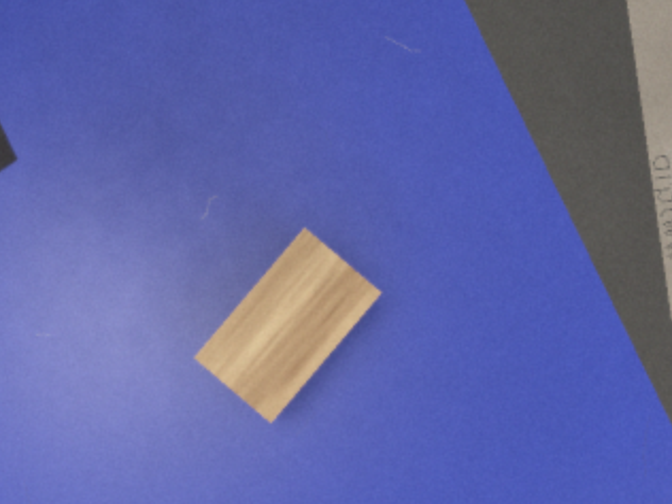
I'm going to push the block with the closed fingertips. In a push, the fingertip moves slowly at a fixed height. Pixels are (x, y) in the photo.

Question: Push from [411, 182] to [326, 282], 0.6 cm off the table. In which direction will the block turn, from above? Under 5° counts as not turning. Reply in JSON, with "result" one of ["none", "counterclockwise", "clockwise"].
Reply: {"result": "none"}
